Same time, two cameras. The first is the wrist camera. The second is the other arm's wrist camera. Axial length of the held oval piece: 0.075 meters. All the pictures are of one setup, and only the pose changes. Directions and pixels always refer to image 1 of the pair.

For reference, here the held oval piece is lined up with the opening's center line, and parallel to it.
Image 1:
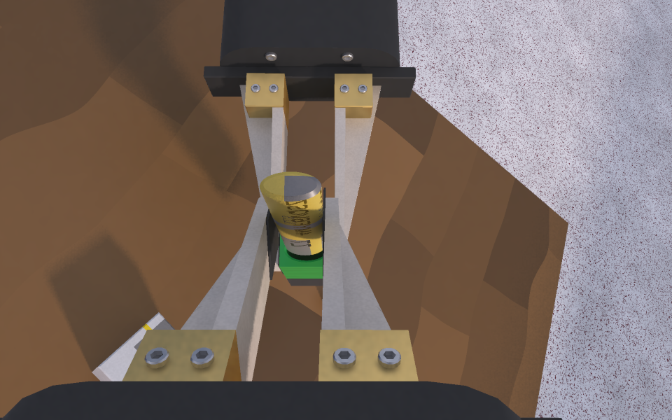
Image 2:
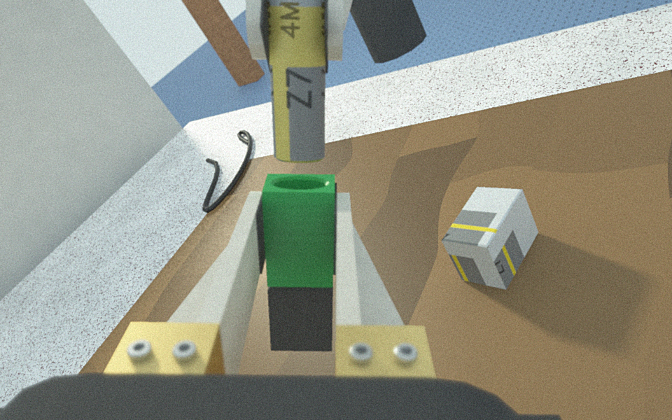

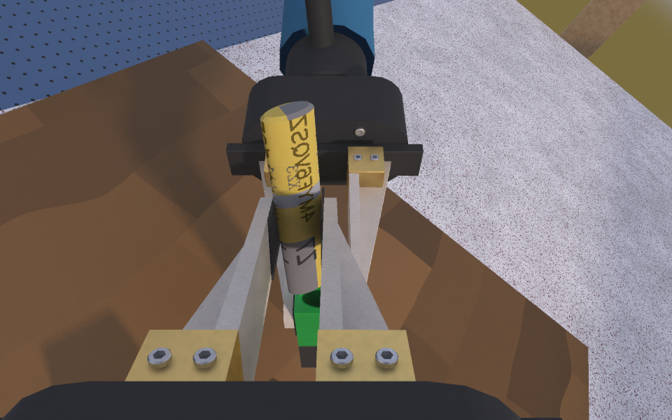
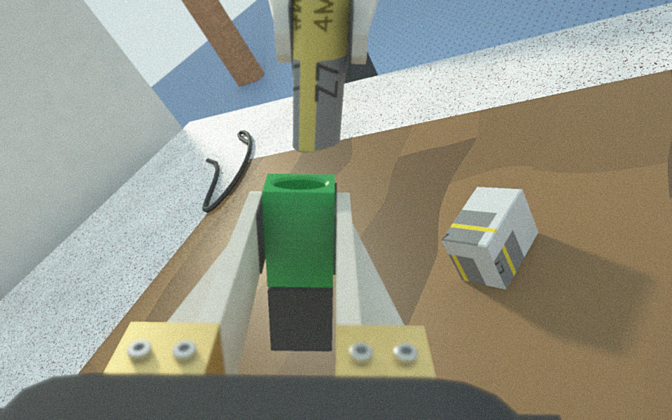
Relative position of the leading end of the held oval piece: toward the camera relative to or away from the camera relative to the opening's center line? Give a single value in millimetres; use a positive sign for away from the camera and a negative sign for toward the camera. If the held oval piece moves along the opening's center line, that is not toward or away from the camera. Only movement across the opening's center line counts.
-1

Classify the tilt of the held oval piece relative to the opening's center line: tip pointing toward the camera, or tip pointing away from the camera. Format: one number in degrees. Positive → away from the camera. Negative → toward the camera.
-11

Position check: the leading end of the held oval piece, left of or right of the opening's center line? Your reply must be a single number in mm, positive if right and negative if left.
-5

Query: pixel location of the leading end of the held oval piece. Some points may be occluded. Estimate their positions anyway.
x=308, y=285

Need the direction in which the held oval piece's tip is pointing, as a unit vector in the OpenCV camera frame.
[0.04, 0.73, 0.68]
